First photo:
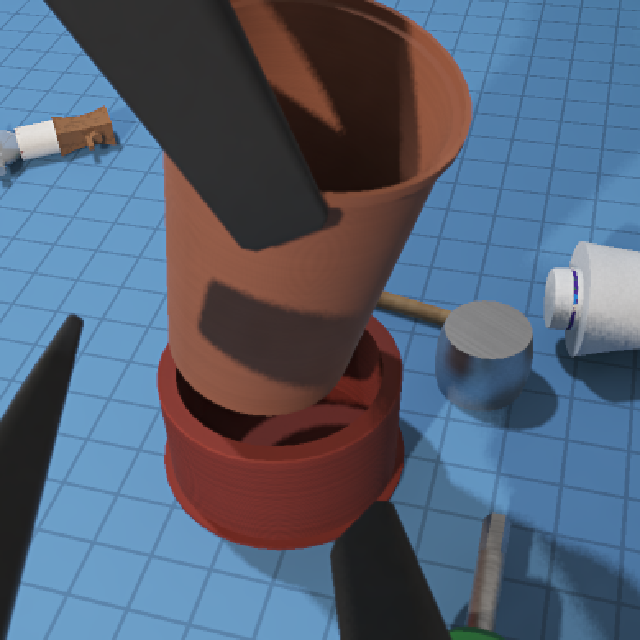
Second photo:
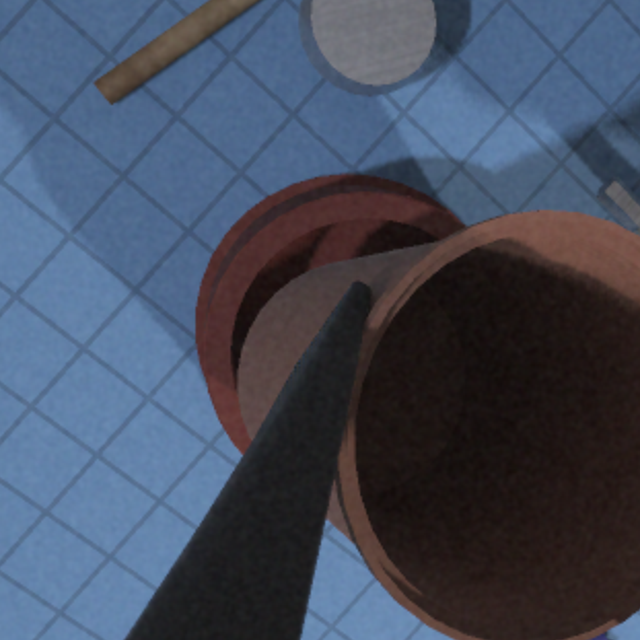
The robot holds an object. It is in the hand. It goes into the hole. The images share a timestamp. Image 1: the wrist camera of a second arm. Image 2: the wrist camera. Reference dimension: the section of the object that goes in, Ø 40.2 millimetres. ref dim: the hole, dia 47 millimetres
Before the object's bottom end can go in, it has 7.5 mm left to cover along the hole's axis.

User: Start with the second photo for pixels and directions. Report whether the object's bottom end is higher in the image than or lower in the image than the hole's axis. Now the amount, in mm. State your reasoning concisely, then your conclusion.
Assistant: Tip at (358, 382), hole at (371, 356)
Gap along the axis ≈ 7.5 mm
Pushed straight in, it lands at (354, 373)
Its miss has a component of 16.4 px down in the image
Scale that way ≈ 5.69 px/mm
Offset = 16.4 / 5.69 = 2.9 mm
Final answer: Lower, 2.9 mm
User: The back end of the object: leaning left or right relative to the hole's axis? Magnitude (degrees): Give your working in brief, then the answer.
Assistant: Tip at (358, 382)
50 mm back along its center line: (487, 418)
If it were straight, that would be at (401, 462)
The difference has a component of 88.9 px right
At about 7.78 px/mm, that's 88.9 / 7.78 = 11.4 mm
Its back end leans asin(11.4 / 50) = 13° that way, so its tip points left
Final answer: Right, 13°
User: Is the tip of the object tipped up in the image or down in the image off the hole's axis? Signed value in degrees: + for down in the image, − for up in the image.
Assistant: +5
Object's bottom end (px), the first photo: (259, 339)
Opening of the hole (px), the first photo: (278, 367)
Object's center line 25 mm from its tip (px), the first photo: (275, 262)
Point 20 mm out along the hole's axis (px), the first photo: (274, 299)
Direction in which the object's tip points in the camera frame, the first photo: [-0.12, 0.51, 0.85]
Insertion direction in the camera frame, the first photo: [0.07, 0.65, 0.76]
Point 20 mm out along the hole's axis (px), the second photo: (386, 379)
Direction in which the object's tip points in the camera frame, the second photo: [-0.48, -0.13, 0.87]
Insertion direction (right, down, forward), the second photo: [-0.27, -0.24, 0.93]
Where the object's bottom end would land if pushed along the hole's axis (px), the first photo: (261, 363)
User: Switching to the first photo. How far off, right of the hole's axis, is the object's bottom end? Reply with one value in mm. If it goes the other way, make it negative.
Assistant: -3.9
